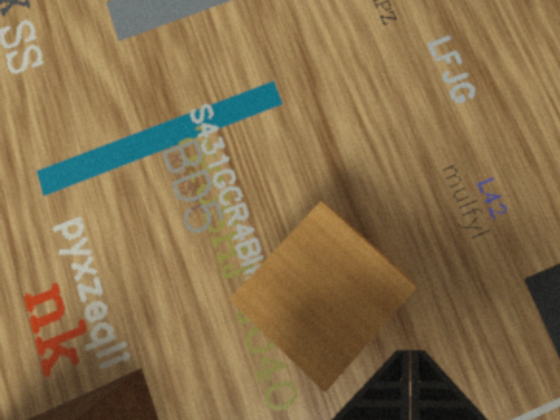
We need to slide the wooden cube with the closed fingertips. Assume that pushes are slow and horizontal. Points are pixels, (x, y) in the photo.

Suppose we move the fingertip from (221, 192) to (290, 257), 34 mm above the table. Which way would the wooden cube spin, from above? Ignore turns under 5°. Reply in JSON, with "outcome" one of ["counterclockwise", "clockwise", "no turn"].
{"outcome": "no turn"}
